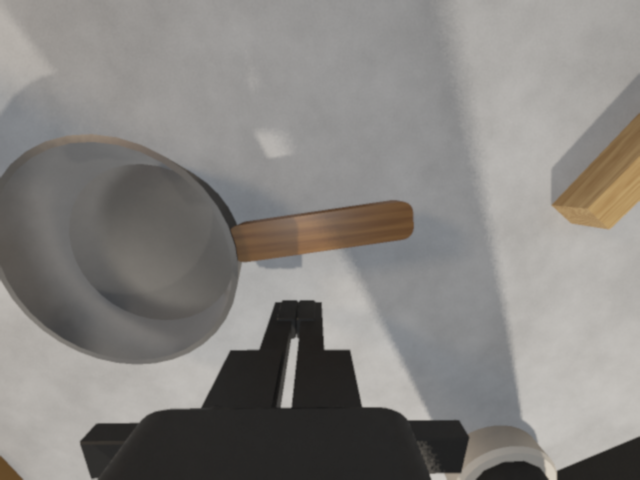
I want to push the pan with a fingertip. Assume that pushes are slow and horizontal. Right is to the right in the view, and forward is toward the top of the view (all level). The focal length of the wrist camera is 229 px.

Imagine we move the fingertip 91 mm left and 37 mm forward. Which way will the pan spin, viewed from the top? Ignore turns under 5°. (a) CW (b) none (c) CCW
b
